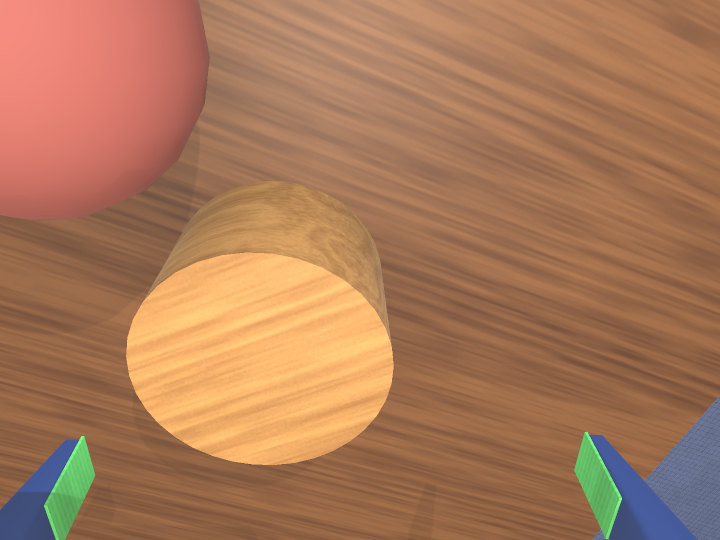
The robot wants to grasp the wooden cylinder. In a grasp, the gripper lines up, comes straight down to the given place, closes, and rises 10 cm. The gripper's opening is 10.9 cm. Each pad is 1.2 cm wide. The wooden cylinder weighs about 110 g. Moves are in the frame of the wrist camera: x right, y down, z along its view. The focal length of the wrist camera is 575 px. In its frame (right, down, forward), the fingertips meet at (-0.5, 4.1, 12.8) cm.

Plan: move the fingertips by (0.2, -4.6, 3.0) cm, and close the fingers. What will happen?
It slips out as the fingers close.

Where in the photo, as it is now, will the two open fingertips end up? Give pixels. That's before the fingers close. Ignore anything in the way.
(149, 250) and (545, 252)
